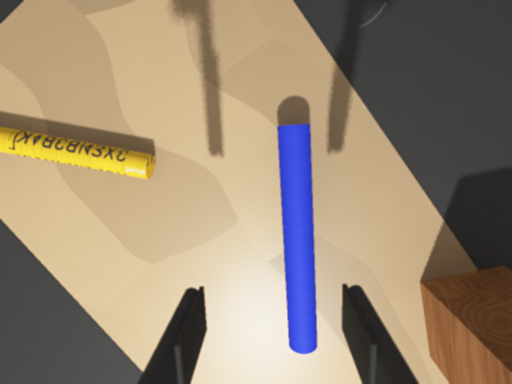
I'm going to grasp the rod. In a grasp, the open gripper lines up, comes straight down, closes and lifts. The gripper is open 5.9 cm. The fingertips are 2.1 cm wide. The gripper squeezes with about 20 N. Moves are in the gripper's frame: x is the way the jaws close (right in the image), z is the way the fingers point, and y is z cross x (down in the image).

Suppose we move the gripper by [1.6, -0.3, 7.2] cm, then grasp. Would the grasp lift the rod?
Yes.

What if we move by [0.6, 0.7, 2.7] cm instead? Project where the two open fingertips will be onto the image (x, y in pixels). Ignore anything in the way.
[228, 290] and [341, 289]

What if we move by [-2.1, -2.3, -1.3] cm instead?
[142, 273] and [295, 270]

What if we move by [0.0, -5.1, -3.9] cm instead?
[167, 222] and [376, 217]
